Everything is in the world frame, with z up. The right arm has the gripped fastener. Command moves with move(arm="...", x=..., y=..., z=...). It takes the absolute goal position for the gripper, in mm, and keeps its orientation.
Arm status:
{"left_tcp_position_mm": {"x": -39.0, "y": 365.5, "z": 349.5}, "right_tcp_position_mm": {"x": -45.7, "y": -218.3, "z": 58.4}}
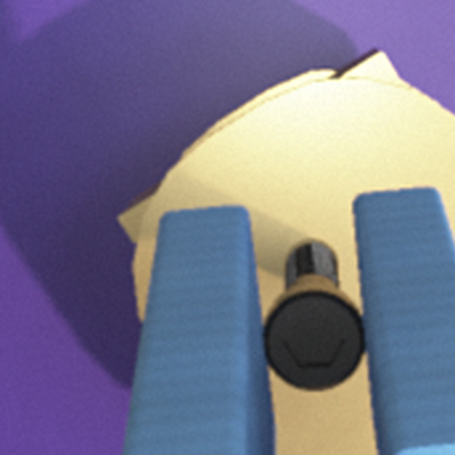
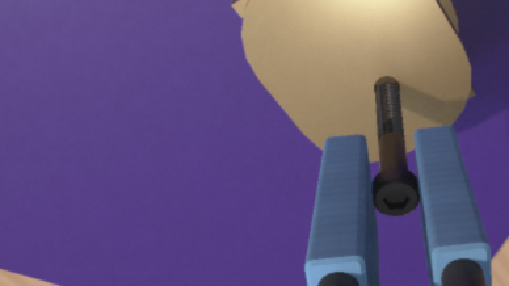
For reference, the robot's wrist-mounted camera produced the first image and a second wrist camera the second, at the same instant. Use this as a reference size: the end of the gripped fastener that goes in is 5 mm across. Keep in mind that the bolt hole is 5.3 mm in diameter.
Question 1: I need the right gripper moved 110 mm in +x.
move(arm="right", x=64.3, y=-218.3, z=58.4)
